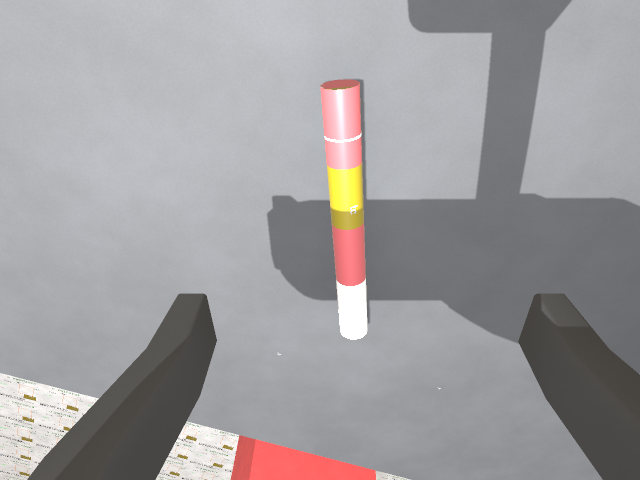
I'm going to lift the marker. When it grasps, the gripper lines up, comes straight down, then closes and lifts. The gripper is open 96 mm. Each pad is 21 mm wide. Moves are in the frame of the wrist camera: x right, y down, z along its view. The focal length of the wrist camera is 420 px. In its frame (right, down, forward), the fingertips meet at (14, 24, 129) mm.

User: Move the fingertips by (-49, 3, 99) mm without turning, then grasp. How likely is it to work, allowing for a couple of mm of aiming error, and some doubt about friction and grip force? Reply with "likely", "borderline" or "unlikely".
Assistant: unlikely
